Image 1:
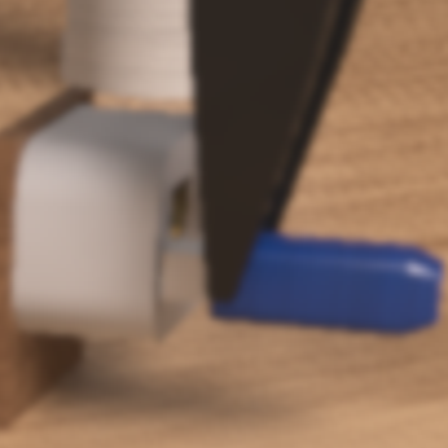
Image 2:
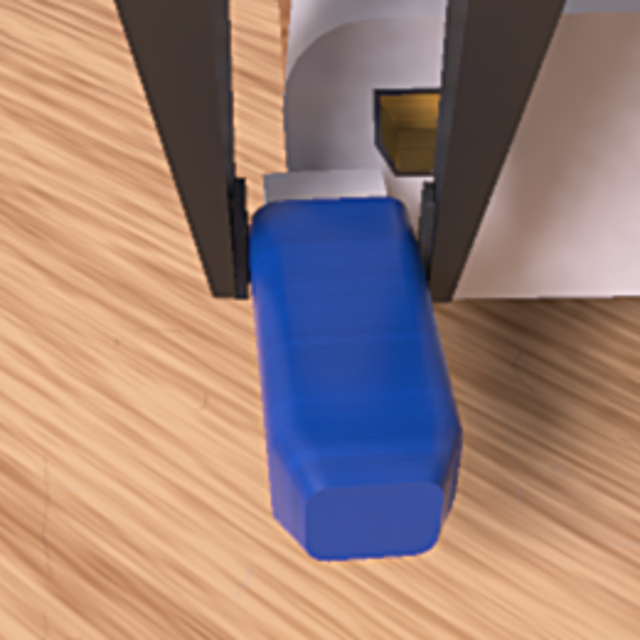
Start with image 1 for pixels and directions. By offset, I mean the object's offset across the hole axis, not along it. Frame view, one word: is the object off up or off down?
down
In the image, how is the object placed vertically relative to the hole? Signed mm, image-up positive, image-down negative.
-11 mm
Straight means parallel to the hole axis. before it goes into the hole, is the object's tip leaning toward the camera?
yes
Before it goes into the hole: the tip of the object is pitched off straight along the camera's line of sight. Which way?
Toward the lens
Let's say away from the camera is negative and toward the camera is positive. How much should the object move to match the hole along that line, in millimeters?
-12 mm
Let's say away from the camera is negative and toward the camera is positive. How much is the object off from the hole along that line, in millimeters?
+12 mm
